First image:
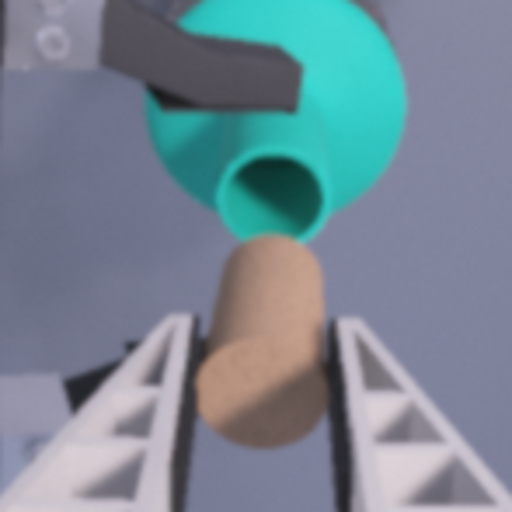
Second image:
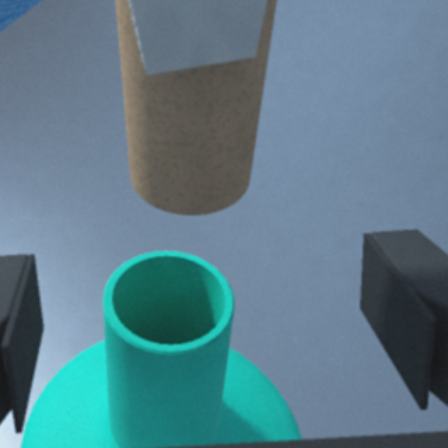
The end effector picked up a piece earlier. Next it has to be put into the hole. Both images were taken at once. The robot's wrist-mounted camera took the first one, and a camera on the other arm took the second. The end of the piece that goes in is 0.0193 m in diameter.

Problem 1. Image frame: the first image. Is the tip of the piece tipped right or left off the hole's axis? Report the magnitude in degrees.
right, 2.0 degrees
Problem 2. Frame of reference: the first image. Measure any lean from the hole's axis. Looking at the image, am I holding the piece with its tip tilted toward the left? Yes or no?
No
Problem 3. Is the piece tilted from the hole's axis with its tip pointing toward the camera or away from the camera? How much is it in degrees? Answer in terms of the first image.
away, 1.8 degrees
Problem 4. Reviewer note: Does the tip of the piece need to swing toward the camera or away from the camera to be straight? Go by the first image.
The tip needs to swing 1.8° toward the camera.
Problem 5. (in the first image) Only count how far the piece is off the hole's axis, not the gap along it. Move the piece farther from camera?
No
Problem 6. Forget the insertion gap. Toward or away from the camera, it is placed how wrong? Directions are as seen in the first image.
Too far away from the camera
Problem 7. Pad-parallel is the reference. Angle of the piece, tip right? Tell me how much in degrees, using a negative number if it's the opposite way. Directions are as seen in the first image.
+2.0
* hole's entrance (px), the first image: [273, 199]
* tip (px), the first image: [271, 280]
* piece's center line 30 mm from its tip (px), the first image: [264, 368]
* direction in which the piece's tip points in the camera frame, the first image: [0.03, -0.48, 0.88]
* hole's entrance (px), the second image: [168, 297]
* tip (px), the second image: [189, 172]
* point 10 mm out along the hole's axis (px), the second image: [170, 258]
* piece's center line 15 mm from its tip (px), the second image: [192, 91]
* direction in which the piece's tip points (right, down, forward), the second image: [0.03, 0.77, 0.64]
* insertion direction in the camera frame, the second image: [0.01, 0.79, 0.61]
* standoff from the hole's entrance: 28.6 mm
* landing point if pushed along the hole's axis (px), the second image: [182, 296]
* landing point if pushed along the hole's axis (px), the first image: [272, 210]
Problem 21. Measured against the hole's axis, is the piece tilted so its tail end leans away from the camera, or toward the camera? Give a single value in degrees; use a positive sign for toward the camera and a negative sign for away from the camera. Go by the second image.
+2.3
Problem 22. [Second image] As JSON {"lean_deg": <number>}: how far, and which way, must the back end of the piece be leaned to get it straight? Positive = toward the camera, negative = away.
{"lean_deg": -2.3}
